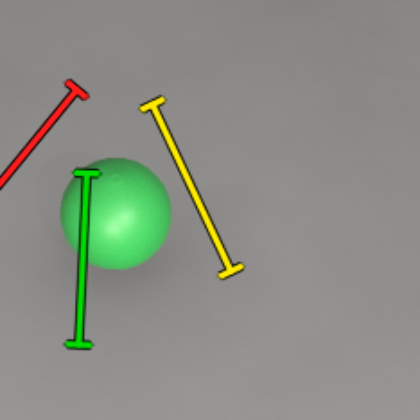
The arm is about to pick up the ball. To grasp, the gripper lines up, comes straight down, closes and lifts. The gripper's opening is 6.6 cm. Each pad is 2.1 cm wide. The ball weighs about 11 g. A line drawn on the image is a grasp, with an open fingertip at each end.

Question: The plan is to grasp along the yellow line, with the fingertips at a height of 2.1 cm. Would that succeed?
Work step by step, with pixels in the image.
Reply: Open fingertips: (152, 104) and (230, 271)
Way in: clear.
The fingers overlap it by 0.6 cm from their tips.
They only catch its edge, so the first finger pushes it aside.
Answer: No
